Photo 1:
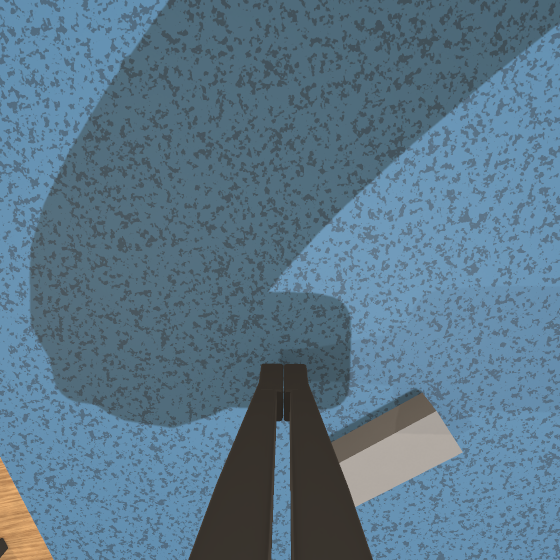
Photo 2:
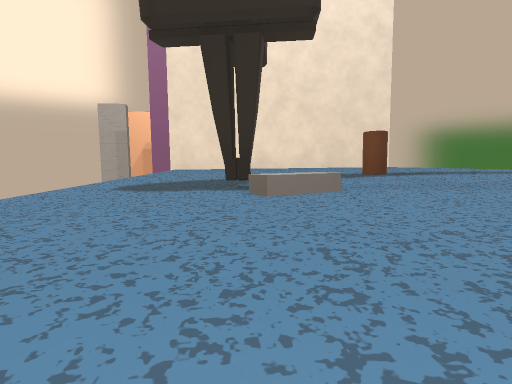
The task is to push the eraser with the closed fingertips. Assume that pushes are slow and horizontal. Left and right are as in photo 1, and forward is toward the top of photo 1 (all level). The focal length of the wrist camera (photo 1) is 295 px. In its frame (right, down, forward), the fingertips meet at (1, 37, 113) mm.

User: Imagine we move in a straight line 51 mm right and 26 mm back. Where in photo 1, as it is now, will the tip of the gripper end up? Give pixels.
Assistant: (411, 437)

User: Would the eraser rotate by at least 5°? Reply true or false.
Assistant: true

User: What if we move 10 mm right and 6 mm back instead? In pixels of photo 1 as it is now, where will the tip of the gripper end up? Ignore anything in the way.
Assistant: (310, 392)

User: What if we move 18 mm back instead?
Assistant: (283, 418)

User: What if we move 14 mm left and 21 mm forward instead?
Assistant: (247, 325)
